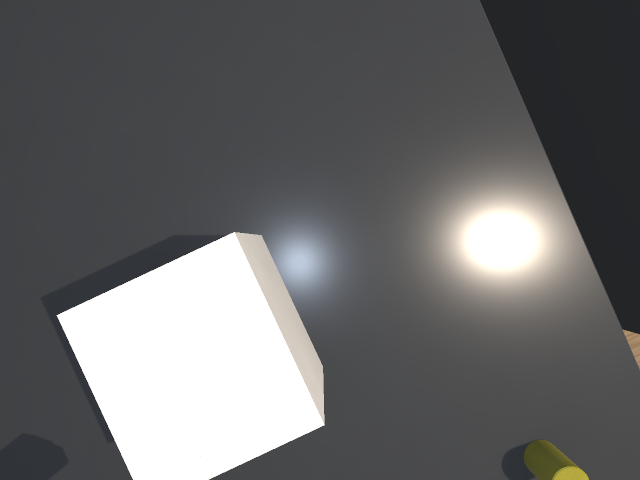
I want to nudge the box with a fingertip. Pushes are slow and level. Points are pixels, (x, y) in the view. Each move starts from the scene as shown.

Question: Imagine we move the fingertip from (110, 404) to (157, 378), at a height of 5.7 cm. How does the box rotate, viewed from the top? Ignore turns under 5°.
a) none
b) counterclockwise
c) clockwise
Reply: a

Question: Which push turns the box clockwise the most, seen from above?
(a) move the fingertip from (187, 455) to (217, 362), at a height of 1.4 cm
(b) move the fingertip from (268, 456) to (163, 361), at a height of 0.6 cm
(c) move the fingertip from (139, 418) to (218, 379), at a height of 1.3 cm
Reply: (b)
